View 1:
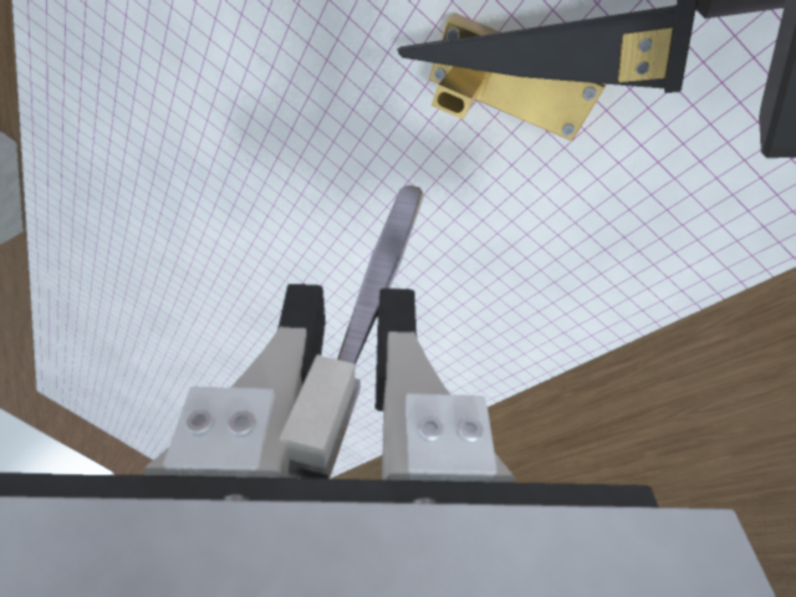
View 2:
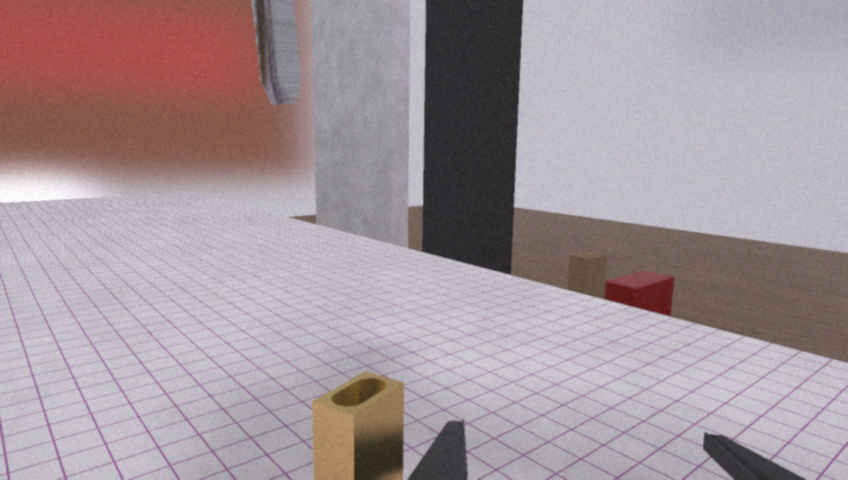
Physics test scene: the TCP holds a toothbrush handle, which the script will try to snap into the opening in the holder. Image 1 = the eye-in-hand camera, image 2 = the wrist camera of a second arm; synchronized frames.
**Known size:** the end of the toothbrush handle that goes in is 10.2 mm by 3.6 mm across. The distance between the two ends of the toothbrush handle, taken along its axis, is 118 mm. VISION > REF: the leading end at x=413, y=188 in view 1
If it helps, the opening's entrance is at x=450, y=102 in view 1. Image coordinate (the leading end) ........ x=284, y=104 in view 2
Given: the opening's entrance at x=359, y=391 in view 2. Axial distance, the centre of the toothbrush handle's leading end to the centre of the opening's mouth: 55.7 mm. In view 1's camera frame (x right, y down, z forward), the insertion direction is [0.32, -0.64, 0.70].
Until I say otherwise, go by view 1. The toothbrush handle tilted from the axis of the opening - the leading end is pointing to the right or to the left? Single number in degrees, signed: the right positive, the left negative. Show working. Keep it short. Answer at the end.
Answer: Leading end at x=413, y=188
50 mm back along its center line: x=382, y=268
If it were straight, that would be at x=367, y=261
The difference has a component of 14.7 px to the right
At about 3.02 px/mm, that's 14.7 / 3.02 = 4.9 mm
Its tail end leans asin(4.9 / 50) = 6° that way, so its leading end points to the left
Final answer: -6
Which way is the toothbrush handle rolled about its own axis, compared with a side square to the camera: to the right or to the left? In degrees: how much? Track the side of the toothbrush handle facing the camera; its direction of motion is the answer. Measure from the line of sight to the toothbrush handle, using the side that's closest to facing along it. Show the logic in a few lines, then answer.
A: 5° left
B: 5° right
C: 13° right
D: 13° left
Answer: Across its leading end, its midline runs from x=406, y=186 to x=421, y=189
Square to the camera, that would run from x=406, y=185 to x=420, y=191
So it's rolled about 13° to the left
Final answer: D
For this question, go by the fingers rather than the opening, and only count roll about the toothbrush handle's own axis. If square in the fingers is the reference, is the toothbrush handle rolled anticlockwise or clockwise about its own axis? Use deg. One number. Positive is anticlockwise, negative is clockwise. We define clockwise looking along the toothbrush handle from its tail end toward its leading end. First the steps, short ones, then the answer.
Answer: Across its leading end, its midline runs from x=406, y=186 to x=421, y=189
Square in the fingers, that would run from x=406, y=186 to x=421, y=189
So it's rolled about 0°
Final answer: 0
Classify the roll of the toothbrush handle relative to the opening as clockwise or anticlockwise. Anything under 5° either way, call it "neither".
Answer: anticlockwise
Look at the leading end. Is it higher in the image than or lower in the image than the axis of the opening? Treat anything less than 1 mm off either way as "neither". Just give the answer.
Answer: lower
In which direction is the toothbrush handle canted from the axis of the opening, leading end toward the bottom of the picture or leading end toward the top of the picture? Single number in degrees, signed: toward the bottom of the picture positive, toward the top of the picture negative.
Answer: -2
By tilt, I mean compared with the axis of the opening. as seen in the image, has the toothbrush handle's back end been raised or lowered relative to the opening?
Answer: it's been lowered.
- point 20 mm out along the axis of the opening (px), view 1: x=439, y=117
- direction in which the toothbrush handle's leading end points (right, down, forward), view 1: [0.22, -0.68, 0.69]
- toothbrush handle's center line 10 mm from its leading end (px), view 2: x=278, y=48
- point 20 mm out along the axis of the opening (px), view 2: x=359, y=294
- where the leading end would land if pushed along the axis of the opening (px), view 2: x=292, y=380
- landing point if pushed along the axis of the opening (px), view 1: x=447, y=134
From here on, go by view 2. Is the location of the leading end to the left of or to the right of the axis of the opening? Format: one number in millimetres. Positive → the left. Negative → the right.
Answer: +13.4
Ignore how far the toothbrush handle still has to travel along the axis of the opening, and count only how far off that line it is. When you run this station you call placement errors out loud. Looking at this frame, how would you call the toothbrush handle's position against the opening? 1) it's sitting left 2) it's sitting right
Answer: 1
